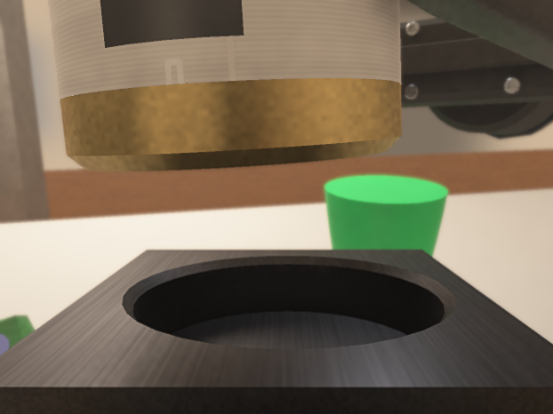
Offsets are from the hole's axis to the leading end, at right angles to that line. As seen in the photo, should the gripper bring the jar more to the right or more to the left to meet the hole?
It should bring it more to the right.
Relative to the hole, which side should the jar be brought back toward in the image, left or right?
Right
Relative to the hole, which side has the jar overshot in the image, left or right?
Left
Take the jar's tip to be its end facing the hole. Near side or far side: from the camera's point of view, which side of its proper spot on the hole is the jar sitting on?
Near side
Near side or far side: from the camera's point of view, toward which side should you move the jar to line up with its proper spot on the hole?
Far side
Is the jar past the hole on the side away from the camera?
No
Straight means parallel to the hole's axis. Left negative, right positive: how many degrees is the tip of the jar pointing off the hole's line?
3.2°
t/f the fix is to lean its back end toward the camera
false
